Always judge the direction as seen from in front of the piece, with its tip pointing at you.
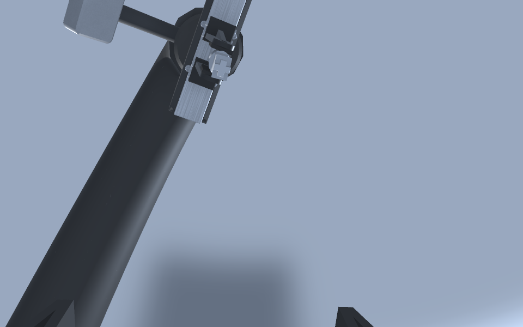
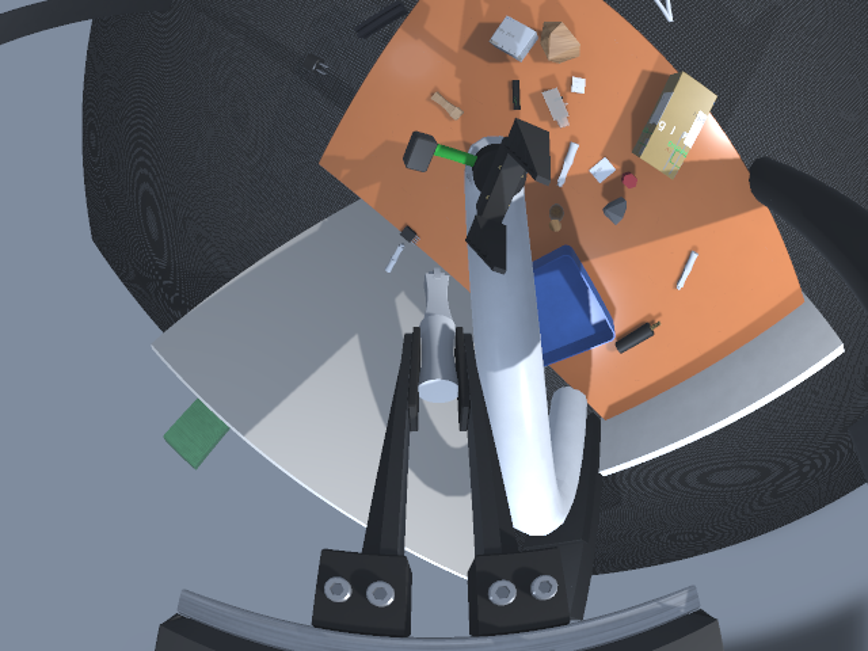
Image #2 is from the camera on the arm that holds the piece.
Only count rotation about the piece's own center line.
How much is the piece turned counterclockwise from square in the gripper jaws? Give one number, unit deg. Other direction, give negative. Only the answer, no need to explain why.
+6
